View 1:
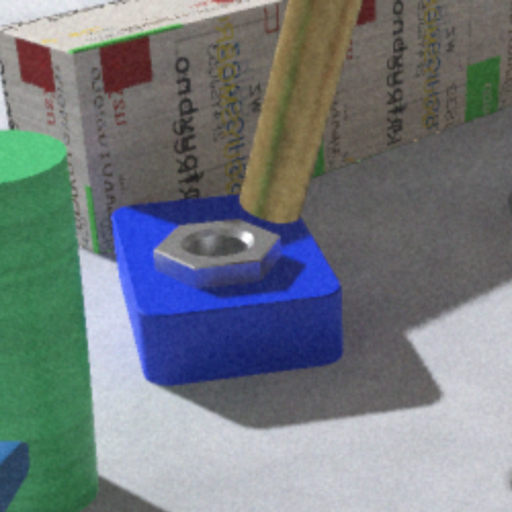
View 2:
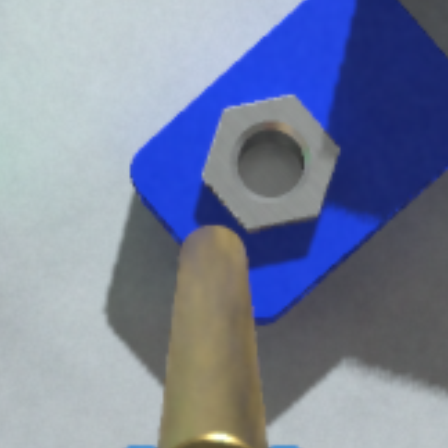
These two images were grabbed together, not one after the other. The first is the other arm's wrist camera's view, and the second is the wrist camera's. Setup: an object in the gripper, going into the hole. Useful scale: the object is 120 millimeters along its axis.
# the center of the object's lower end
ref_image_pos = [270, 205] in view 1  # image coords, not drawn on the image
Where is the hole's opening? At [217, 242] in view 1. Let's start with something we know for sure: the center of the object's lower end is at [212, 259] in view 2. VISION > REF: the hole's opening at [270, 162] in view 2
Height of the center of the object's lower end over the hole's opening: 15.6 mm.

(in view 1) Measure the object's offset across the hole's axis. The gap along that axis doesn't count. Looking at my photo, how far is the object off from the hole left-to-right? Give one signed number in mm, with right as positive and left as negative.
+11.5 mm
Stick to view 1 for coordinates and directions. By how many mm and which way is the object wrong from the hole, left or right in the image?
11.5 mm right
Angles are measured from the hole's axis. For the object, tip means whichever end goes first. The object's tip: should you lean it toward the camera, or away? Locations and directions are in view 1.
toward
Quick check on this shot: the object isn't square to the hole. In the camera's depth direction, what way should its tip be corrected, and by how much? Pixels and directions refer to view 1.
Toward the camera, 9°
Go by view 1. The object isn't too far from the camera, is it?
No, it isn't.
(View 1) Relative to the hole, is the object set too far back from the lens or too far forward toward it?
Too far forward toward the lens, 20.4 mm.
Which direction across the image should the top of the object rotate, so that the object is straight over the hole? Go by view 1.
Left
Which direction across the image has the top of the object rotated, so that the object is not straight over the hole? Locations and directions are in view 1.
Right
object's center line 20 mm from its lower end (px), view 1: [294, 114]
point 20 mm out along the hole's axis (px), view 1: [210, 152]
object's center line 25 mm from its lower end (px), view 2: [212, 289]
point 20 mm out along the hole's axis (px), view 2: [272, 142]
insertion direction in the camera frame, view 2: [0.03, -0.05, 1.00]
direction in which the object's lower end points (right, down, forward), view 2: [0.00, -0.36, 0.93]
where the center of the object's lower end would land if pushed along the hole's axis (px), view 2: [214, 268]
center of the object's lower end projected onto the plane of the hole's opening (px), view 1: [274, 277]
